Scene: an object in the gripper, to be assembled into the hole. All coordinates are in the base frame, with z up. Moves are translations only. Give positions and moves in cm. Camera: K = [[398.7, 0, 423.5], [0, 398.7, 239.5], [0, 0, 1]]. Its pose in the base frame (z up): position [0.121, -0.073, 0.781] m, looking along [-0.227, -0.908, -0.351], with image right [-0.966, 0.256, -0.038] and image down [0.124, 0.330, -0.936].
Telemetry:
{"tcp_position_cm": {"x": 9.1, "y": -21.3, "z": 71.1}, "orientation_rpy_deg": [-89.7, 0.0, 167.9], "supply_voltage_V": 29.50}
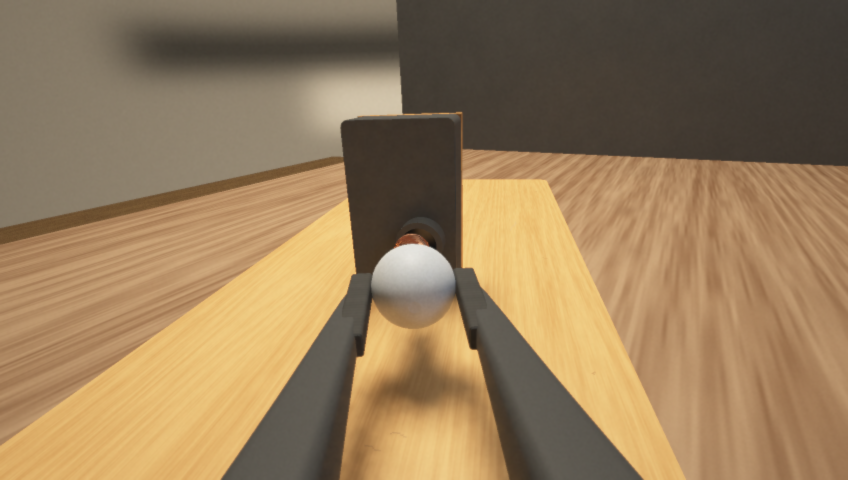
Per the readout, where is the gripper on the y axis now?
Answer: -21.3 cm
